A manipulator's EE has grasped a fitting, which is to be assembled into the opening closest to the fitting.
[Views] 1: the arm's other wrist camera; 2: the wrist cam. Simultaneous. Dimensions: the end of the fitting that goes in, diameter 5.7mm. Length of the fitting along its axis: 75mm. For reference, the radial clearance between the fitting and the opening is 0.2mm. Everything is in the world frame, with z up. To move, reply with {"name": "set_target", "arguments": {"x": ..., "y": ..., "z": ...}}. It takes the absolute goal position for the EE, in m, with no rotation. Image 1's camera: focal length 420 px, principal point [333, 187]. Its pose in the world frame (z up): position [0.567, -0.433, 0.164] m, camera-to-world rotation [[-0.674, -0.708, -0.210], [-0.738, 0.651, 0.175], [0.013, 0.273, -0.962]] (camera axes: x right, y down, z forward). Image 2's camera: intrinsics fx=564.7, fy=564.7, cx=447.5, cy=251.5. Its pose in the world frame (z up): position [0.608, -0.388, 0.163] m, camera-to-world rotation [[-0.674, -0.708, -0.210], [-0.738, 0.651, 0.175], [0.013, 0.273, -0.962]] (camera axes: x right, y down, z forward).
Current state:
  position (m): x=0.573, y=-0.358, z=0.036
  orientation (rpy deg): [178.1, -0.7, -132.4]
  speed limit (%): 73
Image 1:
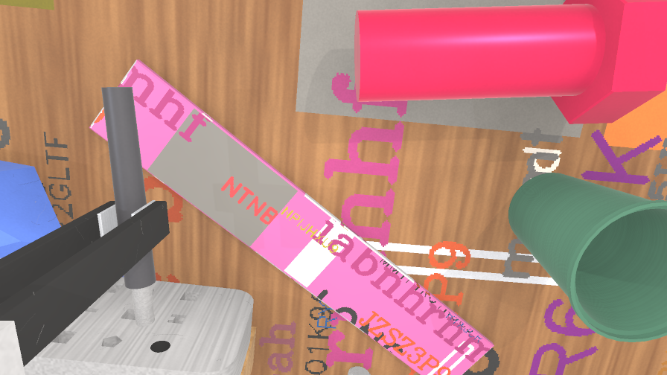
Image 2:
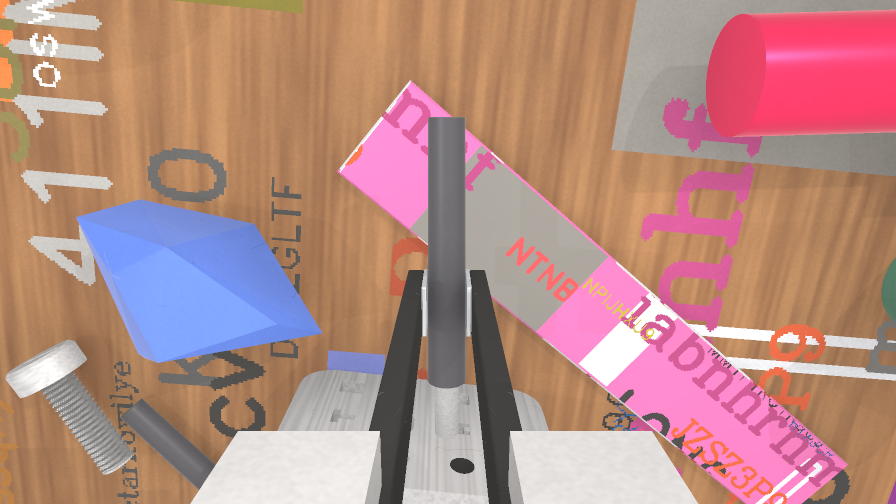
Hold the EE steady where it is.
{"name": "set_target", "arguments": {"x": 0.573, "y": -0.358, "z": 0.036}}

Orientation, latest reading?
[178.1, -0.7, -132.4]
